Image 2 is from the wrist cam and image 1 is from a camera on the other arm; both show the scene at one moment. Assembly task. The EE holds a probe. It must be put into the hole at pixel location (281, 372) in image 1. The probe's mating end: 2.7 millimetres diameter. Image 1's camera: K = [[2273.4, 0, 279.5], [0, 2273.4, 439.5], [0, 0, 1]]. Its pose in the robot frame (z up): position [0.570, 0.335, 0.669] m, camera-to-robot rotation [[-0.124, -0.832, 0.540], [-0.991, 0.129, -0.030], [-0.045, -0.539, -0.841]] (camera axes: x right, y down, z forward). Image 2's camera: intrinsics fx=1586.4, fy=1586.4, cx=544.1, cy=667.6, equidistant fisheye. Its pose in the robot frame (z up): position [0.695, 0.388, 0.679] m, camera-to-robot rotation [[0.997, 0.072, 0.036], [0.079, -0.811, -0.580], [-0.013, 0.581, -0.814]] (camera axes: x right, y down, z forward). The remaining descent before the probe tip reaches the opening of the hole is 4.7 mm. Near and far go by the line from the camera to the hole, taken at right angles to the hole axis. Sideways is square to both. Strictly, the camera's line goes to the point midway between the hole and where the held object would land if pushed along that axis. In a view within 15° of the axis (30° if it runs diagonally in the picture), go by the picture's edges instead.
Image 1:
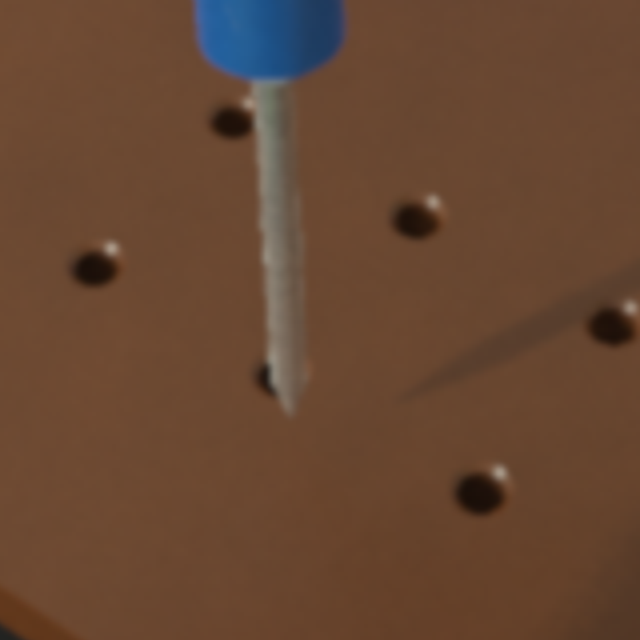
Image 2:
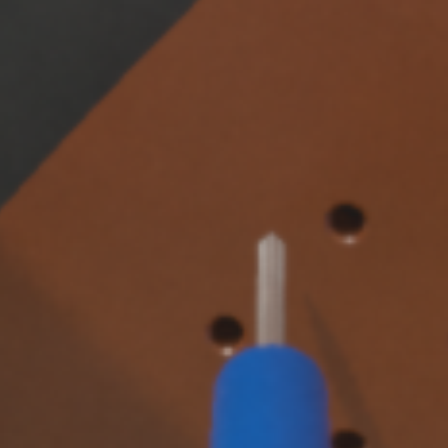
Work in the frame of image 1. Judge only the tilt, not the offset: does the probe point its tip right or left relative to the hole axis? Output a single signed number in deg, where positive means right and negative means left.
-1
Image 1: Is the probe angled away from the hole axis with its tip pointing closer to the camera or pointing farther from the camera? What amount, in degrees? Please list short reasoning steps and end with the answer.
Tip at (291,415)
30 mm back along its center line: (276,121)
If it were straight, that would be at (273,172)
The difference has a component of 55.0 px farther from the camera
At about 11.28 px/mm, that's 55.0 / 11.28 = 4.9 mm
Its tail end leans asin(4.9 / 30) = 9° that way, so its tip points closer to the camera
=> closer, 9°
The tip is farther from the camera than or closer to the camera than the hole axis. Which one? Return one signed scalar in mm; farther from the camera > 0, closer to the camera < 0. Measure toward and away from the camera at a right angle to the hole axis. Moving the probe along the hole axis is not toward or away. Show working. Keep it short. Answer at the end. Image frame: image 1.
Image 1: tip at (291,415), hole at (281,372)
Image 2: tip at (271,234), hole at (346,222)
Let g be the gap along the axis, d the offset away from image 1's camera, and s the offset to the right in image 1
s ≈ 0.5 mm
In image 1 it looks -3.4 mm out along the axis: 0.57 g + 0.82 d = -3.4
In image 2 it looks -7.1 mm across the axis (right is positive): 0.97 d + 0.24 s = -7.1
Solving: g = 4.7 mm, d = -7.4 mm
=> -7.4
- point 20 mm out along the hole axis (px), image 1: (269,221)
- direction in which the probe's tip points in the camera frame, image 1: [0.04, 0.67, 0.74]
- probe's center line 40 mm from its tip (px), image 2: (270,408)
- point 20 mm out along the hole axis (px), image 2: (321,290)
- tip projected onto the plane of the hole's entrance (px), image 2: (279,219)
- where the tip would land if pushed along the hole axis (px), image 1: (293,447)
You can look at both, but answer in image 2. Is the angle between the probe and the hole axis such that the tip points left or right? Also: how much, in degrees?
left, 9°
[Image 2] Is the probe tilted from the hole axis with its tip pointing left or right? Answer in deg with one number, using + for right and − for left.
-9
